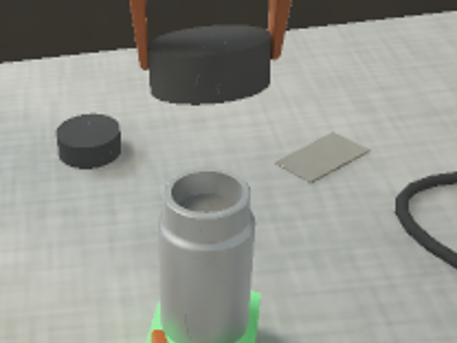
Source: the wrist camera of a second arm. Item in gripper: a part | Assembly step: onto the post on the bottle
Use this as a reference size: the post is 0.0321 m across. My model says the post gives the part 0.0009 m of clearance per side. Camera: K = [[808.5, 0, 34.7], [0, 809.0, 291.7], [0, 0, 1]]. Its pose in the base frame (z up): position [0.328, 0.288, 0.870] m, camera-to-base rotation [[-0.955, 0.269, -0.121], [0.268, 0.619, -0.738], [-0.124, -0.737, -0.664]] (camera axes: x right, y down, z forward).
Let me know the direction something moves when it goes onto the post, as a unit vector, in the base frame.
[0.00, 0.00, -1.00]
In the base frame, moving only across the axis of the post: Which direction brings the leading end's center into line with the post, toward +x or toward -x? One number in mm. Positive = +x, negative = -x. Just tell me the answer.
-3.3
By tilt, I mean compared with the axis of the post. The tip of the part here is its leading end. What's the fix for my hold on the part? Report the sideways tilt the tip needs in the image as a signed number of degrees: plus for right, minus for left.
-3°
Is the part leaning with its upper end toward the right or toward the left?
Its upper end is leaning toward the left.
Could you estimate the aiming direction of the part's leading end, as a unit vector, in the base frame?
[0.05, 0.21, -0.98]
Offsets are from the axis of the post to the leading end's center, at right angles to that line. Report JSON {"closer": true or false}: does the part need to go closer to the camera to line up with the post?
{"closer": false}
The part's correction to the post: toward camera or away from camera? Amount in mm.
Away from camera, 8.1 mm.
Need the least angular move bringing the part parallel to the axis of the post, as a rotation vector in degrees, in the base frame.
[-12, 3, 0]
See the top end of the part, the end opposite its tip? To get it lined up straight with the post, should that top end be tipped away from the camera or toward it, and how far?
Toward the camera, 12 degrees.
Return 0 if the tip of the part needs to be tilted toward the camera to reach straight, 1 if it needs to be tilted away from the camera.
1
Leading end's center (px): [209, 86]
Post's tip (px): [206, 191]
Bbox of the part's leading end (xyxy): [150, 69, 270, 105]
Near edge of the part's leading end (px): [208, 104]
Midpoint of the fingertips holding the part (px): [207, 57]
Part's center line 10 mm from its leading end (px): [208, 55]
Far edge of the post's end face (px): [207, 168]
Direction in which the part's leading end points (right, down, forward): [0.13, 0.86, 0.49]
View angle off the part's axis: 74°
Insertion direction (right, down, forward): [0.12, 0.74, 0.66]
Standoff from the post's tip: 47.4 mm
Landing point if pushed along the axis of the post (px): [206, 204]
